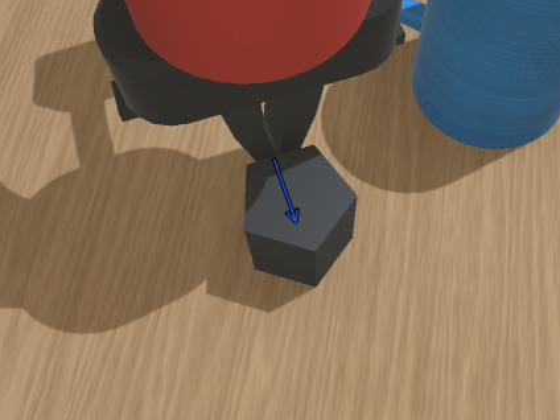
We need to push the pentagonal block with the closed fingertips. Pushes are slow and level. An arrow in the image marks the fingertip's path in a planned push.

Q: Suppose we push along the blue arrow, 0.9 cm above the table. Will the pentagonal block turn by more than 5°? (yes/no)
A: no
